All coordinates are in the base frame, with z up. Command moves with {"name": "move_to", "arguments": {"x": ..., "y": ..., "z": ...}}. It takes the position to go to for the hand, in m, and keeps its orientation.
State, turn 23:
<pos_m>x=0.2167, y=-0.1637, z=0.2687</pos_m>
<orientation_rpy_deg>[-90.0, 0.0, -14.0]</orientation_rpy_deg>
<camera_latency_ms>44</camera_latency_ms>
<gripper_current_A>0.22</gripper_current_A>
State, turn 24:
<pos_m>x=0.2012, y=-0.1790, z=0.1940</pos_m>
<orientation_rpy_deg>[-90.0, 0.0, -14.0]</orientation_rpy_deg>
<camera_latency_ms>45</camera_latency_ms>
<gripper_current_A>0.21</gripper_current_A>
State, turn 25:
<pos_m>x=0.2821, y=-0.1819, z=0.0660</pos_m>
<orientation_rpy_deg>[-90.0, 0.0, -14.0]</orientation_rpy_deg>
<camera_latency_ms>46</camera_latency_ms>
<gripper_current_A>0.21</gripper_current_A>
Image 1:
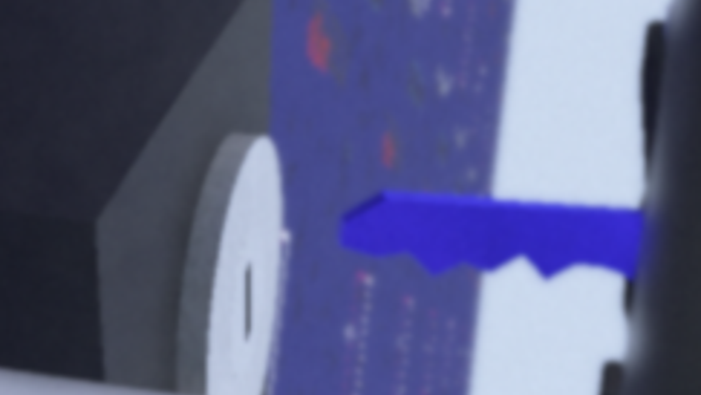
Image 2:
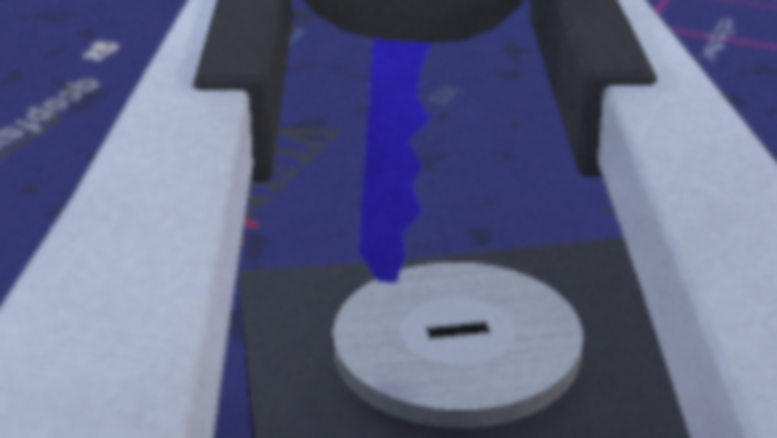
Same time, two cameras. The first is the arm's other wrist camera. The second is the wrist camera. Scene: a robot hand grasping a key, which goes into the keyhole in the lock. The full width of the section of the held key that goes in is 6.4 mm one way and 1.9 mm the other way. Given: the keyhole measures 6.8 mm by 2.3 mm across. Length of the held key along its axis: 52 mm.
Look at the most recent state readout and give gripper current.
0.21 A

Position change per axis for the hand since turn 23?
x=0.0654, y=-0.0182, z=-0.2027

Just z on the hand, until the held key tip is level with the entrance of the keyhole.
{"name": "move_to", "arguments": {"x": 0.2821, "y": -0.1819, "z": 0.0585}}
